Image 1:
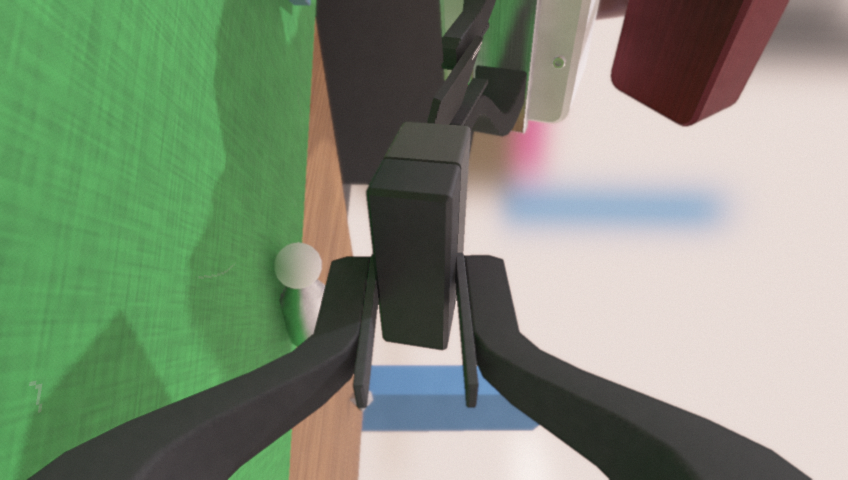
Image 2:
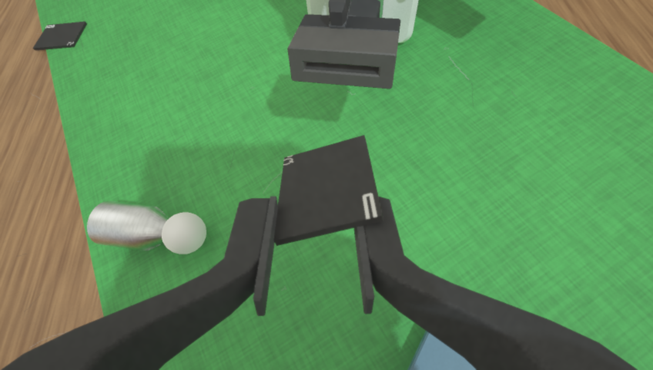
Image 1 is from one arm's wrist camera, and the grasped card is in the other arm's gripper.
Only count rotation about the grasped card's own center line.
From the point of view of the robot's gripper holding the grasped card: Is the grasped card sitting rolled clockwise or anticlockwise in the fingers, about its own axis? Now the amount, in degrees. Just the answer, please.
Anticlockwise, 17°
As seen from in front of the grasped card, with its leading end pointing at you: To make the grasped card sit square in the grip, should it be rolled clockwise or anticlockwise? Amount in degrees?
Anticlockwise, 17°
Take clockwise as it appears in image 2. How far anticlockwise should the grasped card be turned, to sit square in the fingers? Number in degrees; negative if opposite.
-17
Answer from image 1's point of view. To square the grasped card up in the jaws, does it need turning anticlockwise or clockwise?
Anticlockwise
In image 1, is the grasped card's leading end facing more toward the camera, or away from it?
Toward
